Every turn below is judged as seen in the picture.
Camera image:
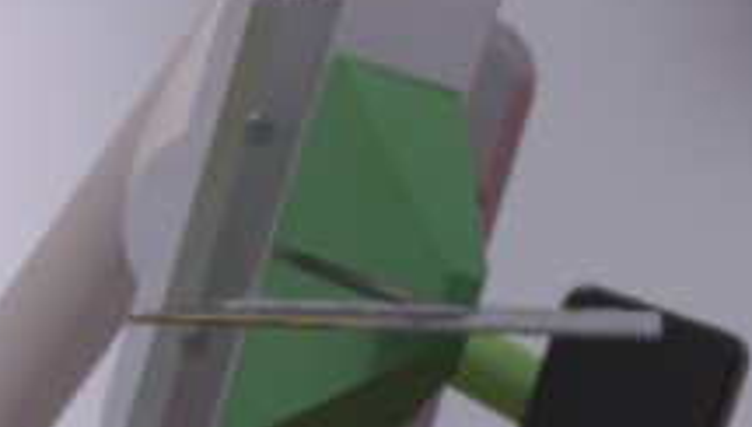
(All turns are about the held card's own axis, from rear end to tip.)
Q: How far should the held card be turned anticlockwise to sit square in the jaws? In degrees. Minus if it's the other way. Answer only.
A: -15.4
